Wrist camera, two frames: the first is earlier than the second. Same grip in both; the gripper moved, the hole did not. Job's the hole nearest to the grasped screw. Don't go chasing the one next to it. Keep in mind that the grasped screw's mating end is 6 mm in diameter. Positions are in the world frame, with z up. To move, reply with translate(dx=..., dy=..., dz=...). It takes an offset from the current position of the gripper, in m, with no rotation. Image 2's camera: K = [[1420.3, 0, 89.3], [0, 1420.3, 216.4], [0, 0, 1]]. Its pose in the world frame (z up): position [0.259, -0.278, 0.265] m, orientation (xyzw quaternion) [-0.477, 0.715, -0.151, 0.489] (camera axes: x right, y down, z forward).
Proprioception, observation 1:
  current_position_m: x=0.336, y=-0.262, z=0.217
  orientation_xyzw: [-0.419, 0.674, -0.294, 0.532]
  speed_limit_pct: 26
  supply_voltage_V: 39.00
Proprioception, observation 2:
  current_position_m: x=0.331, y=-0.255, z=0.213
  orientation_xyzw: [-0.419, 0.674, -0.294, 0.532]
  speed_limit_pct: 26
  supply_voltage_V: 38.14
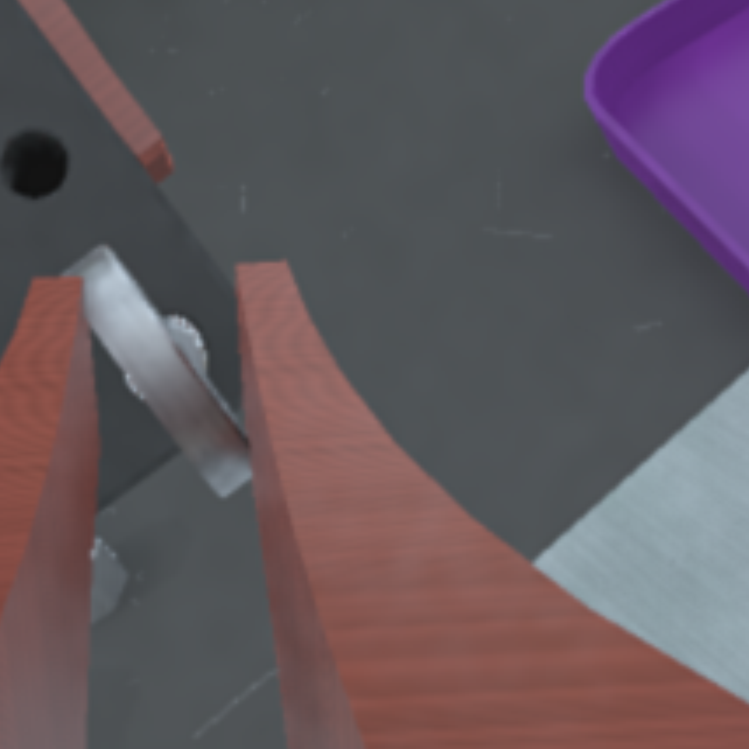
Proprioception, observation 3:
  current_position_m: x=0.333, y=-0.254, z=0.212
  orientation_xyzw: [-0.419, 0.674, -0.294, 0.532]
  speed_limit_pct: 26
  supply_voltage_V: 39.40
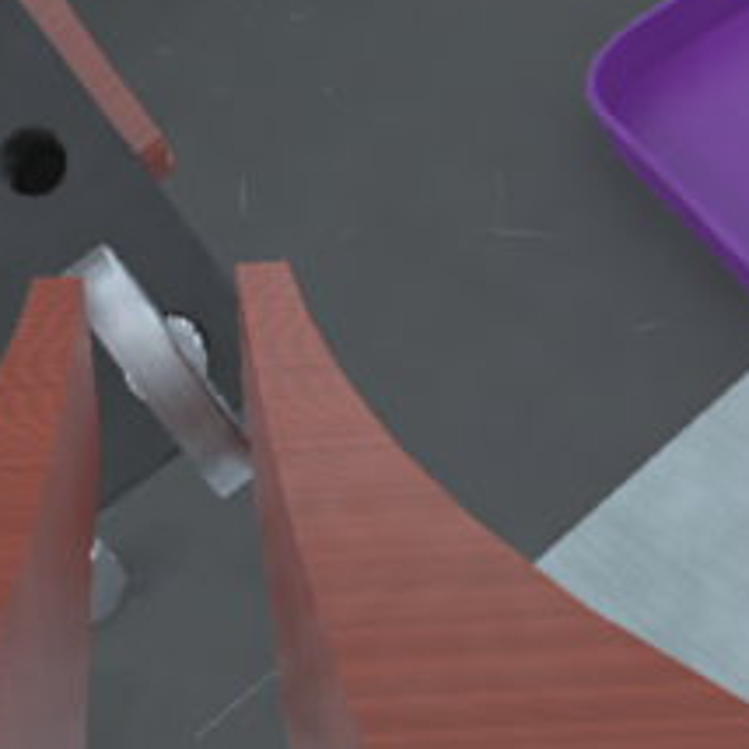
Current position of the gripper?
x=0.333, y=-0.254, z=0.212
